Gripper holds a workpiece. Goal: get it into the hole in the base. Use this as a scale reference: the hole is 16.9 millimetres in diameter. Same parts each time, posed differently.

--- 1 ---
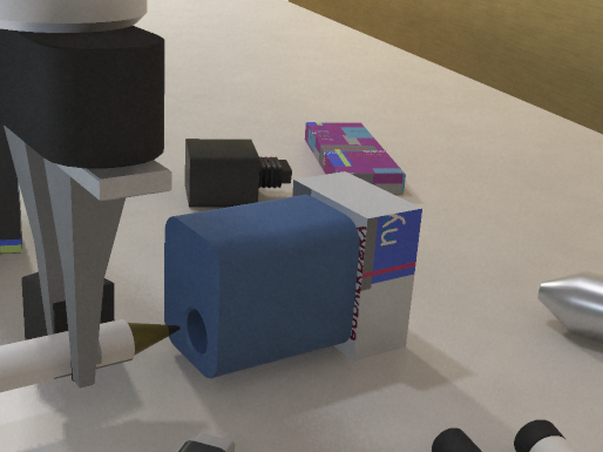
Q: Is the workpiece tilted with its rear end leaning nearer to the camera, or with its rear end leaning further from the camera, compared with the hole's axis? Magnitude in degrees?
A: 0.0 deg
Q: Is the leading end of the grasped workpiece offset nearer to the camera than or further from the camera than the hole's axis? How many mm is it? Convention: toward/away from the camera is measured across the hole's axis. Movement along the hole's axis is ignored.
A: Nearer, 0.9 mm
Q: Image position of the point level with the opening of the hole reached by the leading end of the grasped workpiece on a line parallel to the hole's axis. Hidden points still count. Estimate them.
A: (194, 324)
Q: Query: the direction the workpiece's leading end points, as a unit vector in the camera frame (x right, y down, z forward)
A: [0.86, -0.16, 0.48]

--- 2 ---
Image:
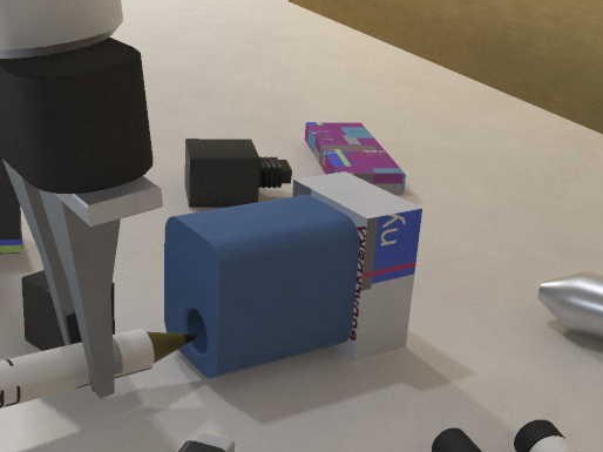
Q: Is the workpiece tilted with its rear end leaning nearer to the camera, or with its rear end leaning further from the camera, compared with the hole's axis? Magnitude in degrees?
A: Nearer, 3.8 deg
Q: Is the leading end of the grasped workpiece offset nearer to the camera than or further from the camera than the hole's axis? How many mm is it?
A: Further, 0.9 mm
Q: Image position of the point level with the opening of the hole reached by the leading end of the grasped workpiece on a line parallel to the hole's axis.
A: (195, 336)
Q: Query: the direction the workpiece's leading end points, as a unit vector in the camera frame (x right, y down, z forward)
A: [0.83, -0.15, 0.54]

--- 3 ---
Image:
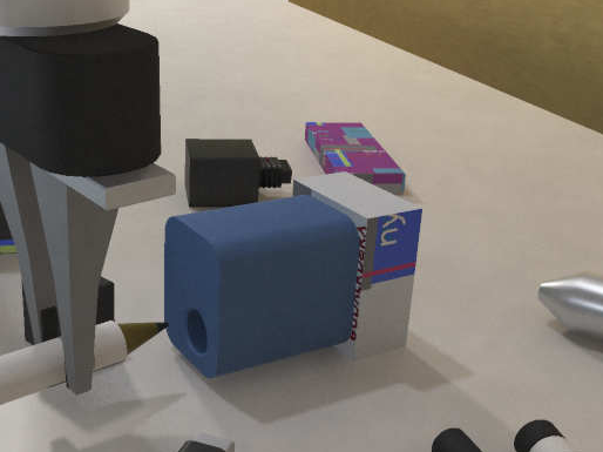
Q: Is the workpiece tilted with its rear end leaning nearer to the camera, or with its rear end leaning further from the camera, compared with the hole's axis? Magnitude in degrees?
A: Nearer, 4.4 deg
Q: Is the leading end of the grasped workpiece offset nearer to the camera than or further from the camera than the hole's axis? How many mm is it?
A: Nearer, 3.2 mm
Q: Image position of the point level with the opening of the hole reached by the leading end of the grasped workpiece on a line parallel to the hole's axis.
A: (195, 317)
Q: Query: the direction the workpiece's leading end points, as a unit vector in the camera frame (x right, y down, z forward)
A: [0.80, -0.23, 0.55]
